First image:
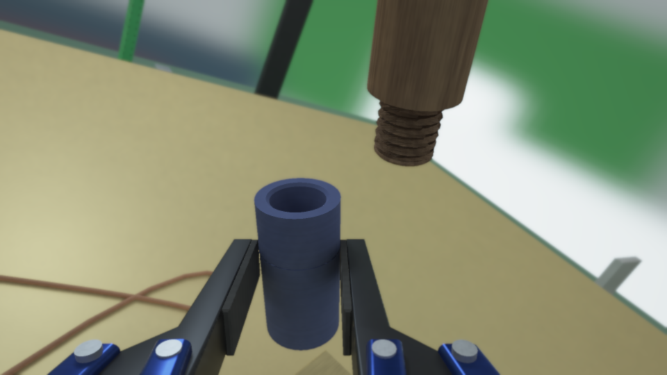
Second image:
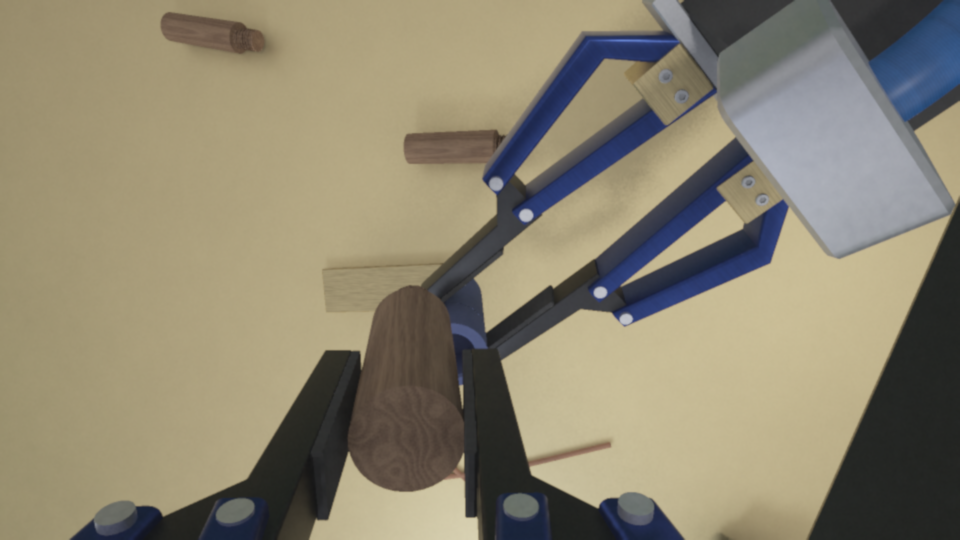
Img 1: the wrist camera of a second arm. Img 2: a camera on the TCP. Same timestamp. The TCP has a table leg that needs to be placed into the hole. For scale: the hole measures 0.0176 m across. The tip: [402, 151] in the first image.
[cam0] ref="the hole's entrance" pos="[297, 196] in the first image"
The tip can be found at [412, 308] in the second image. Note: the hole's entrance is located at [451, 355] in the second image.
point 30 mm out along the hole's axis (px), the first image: [293, 99]
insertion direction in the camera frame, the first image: [0.00, 0.89, 0.45]
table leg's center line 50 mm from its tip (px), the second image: [409, 372]
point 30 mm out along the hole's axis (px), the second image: [451, 403]
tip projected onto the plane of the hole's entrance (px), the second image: [416, 285]
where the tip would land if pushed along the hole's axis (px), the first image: [397, 214]
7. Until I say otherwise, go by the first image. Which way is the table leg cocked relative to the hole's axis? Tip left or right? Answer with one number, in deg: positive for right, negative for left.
-3.6
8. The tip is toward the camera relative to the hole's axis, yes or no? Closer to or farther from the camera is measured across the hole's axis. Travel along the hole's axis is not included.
yes
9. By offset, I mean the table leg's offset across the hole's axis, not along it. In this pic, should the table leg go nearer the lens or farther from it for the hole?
Farther
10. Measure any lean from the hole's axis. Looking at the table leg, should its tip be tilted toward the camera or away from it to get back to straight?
toward
